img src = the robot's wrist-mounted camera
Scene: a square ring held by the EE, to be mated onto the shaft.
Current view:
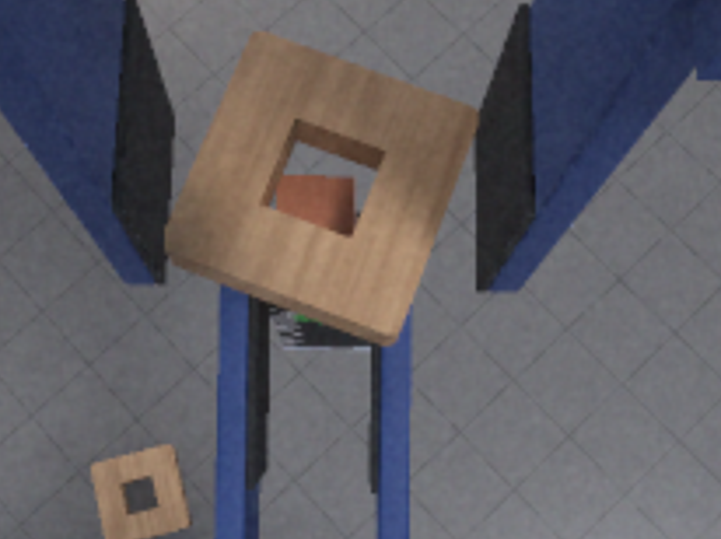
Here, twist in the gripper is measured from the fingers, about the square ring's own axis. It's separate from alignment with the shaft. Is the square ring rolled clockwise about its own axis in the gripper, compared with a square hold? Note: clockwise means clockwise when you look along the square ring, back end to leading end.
Yes

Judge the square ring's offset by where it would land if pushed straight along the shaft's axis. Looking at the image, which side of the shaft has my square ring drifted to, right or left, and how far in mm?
Right, 1.2 mm

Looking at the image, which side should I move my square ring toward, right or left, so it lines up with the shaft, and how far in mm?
Left, 1.2 mm

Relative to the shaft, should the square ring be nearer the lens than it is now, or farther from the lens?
Nearer

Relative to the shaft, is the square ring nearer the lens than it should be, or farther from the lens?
Farther

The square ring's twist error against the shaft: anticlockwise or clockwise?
The twist error is clockwise.
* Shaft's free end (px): [314, 213]
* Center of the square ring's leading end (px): [322, 197]
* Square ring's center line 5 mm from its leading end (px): [322, 184]
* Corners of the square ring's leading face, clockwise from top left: [256, 55], [474, 133], [392, 350], [165, 263]
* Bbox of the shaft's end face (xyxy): [274, 175, 354, 251]
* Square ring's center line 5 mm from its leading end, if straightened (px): [321, 184]
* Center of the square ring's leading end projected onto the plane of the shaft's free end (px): [323, 205]
